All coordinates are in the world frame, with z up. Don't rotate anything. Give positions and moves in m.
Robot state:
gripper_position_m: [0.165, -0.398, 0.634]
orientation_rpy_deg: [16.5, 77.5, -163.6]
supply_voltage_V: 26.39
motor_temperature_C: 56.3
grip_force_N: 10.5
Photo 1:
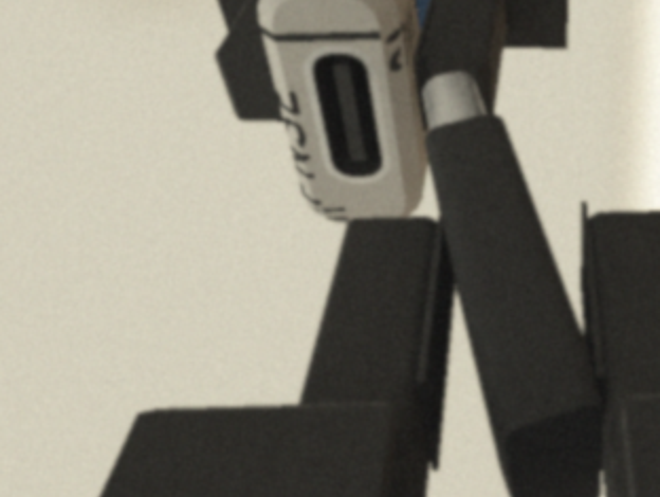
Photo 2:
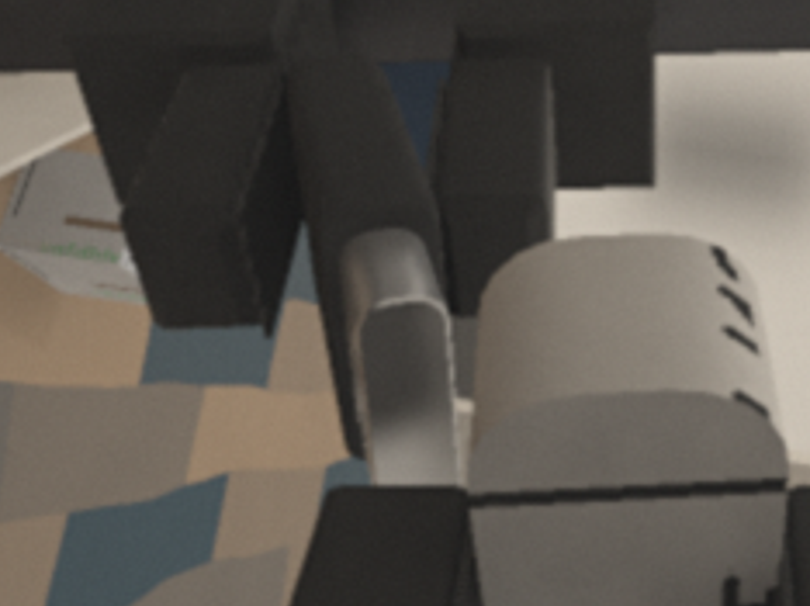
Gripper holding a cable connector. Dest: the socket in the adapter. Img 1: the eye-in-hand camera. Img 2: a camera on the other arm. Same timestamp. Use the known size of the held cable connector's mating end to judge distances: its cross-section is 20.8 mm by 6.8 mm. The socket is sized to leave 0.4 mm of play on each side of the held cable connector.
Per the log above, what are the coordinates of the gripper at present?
[0.165, -0.398, 0.634]
